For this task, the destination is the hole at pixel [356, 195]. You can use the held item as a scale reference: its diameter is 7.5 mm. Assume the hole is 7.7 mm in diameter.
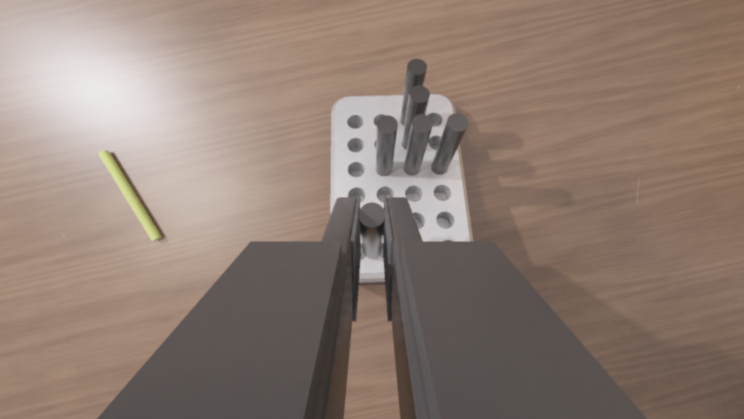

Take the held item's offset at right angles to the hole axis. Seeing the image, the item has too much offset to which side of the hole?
The right
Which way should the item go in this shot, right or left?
It should go left.
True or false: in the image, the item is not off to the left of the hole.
True
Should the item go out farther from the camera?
Yes
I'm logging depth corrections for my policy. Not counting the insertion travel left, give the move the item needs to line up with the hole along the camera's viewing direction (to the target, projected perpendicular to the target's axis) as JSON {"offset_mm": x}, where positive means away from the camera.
{"offset_mm": 24.4}
